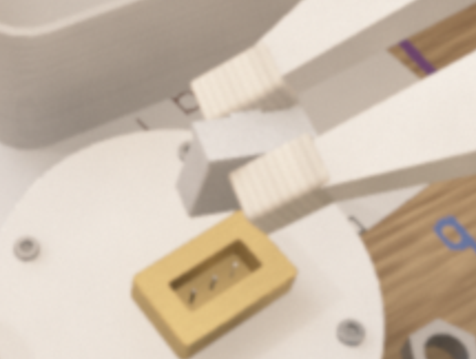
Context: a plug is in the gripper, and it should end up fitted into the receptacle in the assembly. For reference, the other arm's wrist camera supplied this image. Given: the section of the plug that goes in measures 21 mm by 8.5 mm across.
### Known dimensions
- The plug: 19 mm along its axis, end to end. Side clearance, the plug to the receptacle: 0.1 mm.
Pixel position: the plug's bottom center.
(230, 194)

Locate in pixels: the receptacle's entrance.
(215, 274)

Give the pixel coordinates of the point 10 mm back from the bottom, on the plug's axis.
(243, 163)

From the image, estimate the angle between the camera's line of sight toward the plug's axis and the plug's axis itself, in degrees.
39

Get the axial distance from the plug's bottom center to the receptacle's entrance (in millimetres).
36.5

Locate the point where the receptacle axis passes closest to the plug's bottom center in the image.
(241, 190)

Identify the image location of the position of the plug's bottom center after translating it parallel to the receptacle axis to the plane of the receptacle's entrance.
(206, 277)

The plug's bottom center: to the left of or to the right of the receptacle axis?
Left

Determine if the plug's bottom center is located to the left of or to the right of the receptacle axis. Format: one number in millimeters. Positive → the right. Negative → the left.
-1.9

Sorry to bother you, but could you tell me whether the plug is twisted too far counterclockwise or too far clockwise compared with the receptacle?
Clockwise

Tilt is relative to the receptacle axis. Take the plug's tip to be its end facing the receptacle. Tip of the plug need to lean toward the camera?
No

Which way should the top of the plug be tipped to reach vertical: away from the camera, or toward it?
toward

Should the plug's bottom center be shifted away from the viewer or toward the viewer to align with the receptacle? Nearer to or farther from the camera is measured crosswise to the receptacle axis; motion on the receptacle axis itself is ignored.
Away

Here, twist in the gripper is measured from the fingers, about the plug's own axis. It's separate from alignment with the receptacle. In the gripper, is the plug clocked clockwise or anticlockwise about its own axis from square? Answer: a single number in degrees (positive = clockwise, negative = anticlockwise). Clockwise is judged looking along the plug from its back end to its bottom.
0

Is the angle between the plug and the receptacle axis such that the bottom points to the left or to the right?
Left

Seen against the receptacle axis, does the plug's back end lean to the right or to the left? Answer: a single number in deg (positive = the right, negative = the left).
5
